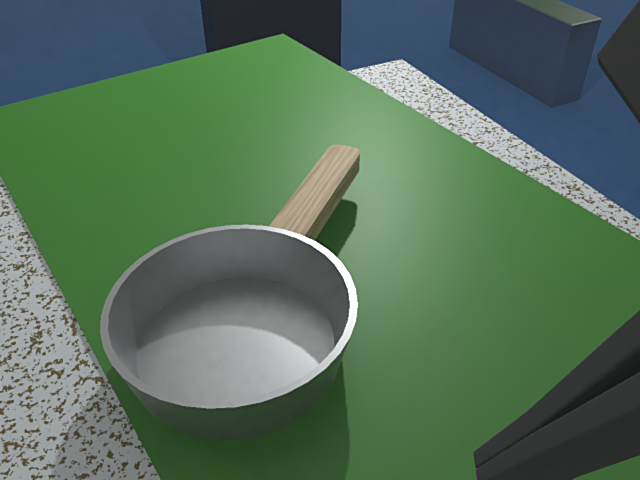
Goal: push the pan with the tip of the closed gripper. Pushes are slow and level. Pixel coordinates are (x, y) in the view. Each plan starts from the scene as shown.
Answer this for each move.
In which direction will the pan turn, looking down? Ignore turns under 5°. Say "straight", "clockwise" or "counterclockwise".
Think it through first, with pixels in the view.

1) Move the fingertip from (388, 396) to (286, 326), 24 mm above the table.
Center of mass: (244, 320)
Looking along the push, its line passes 3 mm right of the center of mass.
That leaves almost no lever to turn it.
Answer: straight

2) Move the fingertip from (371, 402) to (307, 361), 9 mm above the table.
Center of mass: (244, 320)
Looking along the push, its line passes 1 mm right of the center of mass.
That leaves almost no lever to turn it.
Answer: straight
